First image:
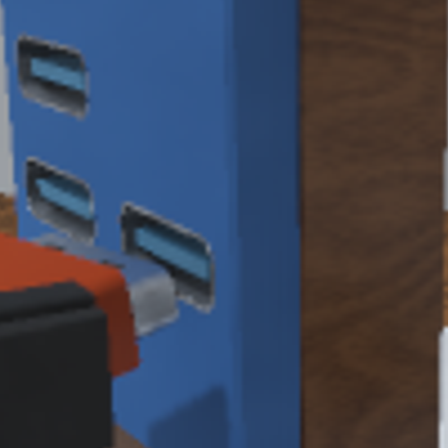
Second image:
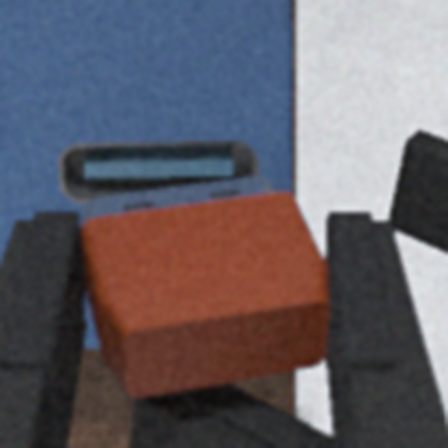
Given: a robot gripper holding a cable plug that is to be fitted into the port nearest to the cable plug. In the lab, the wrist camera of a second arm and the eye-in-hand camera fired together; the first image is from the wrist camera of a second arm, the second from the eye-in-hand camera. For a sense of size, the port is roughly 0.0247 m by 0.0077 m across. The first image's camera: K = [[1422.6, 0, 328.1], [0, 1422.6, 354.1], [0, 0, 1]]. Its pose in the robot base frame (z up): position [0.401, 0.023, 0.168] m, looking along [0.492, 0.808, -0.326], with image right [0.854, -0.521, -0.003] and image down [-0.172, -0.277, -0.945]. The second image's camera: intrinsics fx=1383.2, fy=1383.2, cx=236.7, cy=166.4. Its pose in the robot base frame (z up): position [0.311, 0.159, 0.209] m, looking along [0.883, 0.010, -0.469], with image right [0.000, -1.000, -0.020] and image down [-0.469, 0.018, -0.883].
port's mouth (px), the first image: [164, 254]
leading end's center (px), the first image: [109, 276]
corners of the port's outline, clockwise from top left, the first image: [120, 202], [211, 245], [213, 312], [124, 262]
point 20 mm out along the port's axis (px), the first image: [0, 279]
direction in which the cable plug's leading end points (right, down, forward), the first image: [0.69, -0.36, 0.62]
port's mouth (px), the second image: [158, 172]
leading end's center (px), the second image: [178, 208]
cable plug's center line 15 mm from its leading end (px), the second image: [205, 285]
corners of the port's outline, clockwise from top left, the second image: [60, 147], [253, 144], [254, 196], [65, 199]
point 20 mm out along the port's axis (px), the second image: [149, 253]
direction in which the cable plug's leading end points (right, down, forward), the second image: [-0.24, -0.57, 0.79]
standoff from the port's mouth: 8 mm
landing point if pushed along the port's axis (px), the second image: [180, 177]
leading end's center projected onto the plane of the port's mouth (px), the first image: [175, 266]
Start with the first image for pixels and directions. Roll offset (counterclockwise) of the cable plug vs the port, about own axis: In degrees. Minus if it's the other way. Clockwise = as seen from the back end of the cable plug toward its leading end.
-1
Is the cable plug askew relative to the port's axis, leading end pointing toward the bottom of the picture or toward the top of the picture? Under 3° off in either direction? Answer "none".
up
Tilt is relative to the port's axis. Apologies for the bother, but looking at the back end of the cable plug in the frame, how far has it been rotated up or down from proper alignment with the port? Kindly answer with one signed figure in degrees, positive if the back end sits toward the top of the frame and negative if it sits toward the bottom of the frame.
-12°
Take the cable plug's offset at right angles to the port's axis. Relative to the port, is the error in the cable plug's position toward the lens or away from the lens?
Toward the lens
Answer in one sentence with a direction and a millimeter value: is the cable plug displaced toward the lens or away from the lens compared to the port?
It is displaced 2 mm toward the lens.
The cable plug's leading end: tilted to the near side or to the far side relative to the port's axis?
far side
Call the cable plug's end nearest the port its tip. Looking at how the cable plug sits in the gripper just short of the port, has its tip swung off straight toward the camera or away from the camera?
Its tip has swung 11° away from the camera.
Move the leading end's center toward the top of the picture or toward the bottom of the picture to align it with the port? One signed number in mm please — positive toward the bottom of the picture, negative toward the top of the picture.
-2
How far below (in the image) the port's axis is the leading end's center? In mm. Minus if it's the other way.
2
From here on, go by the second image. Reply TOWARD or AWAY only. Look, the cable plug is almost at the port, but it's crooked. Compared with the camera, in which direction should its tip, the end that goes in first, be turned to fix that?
AWAY
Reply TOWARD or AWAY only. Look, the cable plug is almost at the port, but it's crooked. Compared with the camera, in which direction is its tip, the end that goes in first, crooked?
TOWARD
